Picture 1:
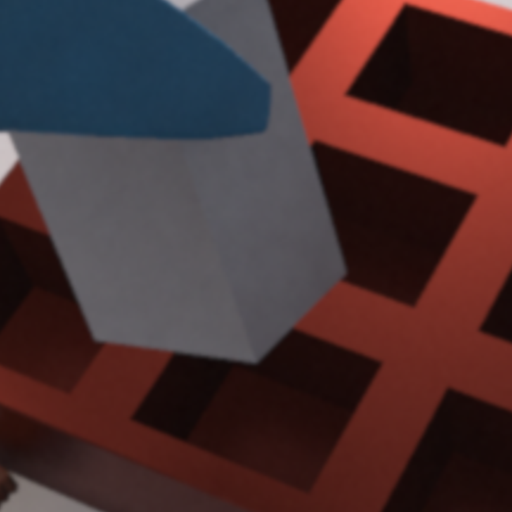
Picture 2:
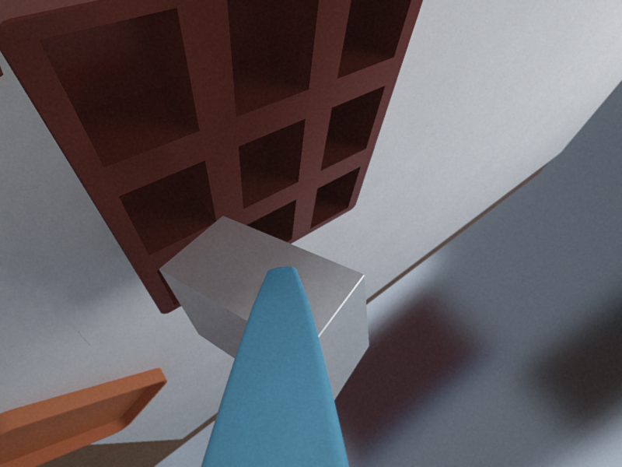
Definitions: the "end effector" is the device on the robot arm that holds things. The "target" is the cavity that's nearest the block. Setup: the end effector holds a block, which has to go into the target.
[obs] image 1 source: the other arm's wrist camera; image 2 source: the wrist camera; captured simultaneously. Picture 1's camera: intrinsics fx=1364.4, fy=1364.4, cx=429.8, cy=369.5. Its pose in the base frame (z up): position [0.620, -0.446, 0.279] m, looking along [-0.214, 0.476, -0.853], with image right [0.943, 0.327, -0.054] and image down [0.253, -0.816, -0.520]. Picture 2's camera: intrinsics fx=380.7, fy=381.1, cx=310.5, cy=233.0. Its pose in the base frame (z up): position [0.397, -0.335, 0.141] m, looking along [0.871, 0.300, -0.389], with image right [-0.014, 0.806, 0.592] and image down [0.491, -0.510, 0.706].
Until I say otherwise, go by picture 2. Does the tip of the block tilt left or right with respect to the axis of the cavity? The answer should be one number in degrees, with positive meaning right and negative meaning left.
-21

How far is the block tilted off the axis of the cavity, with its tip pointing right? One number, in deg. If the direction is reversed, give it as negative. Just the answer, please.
-21

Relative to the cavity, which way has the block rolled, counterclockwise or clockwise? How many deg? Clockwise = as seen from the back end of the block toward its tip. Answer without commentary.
Clockwise, 1°

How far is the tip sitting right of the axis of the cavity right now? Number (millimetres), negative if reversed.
-3

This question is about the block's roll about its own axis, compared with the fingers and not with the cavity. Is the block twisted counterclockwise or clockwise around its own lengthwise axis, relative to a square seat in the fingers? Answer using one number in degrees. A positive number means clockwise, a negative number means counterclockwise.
0

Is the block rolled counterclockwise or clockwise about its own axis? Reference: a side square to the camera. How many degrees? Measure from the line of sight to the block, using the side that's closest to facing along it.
Clockwise, 24°

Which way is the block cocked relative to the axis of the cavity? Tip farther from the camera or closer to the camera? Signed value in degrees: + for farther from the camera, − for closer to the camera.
18
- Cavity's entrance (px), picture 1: (257, 390)
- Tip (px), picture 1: (221, 308)
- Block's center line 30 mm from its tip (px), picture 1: (168, 160)
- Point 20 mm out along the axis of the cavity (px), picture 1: (240, 337)
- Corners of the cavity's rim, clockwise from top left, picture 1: (210, 296), (383, 362), (308, 494), (129, 419)
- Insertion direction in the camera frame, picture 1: [0.05, 0.52, 0.85]
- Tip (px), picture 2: (209, 276)
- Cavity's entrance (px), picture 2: (175, 211)
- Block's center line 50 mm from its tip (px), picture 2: (319, 336)
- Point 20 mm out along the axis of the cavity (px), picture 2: (198, 246)
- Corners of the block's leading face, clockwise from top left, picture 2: (158, 268), (222, 215), (248, 282), (198, 334)
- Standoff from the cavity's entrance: 34 mm
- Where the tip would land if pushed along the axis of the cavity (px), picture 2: (169, 214)
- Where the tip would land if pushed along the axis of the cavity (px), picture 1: (252, 400)

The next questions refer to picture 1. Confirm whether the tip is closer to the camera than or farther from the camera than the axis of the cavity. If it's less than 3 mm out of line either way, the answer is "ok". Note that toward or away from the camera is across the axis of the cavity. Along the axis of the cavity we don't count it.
ok

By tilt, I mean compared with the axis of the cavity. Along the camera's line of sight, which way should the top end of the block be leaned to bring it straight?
Toward the camera

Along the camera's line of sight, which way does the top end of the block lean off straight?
Away from the camera
